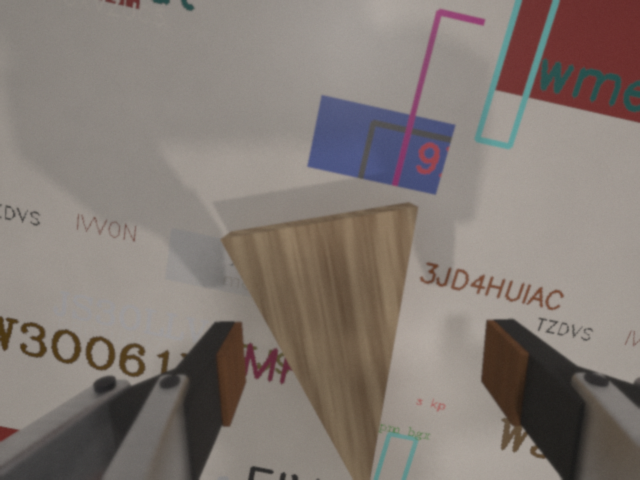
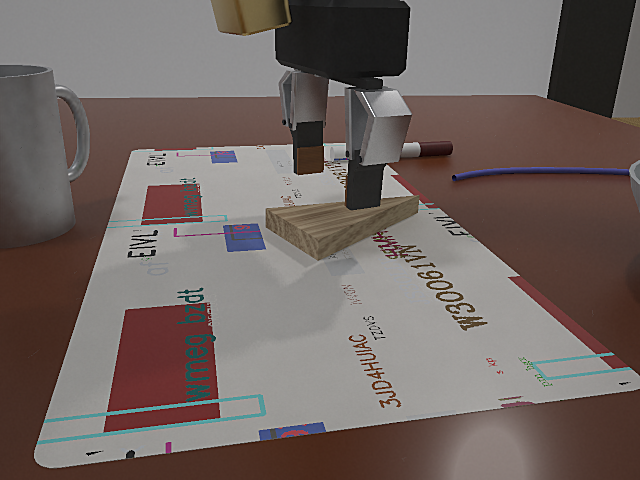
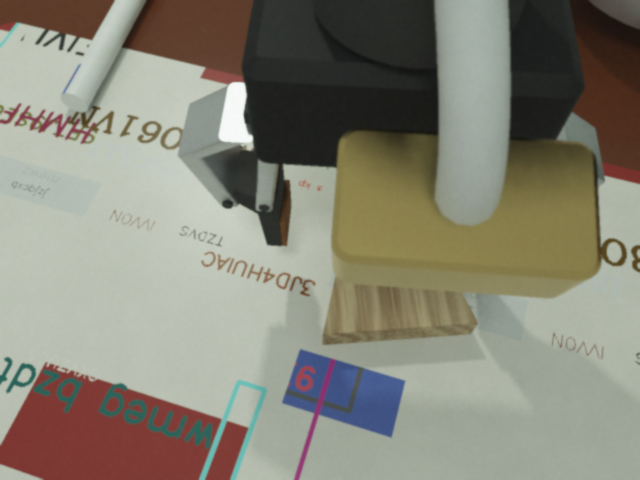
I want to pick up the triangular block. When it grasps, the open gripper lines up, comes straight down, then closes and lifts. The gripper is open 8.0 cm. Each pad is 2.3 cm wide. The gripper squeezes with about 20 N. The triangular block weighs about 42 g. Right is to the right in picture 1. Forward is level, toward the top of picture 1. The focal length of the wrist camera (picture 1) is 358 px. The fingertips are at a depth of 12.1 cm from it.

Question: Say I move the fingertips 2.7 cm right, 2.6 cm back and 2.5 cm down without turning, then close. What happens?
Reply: A finger hits the triangular block on the way in.

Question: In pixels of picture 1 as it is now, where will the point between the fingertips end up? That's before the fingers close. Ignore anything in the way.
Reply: (419, 376)

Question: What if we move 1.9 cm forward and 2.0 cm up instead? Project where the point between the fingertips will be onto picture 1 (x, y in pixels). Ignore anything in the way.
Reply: (372, 325)
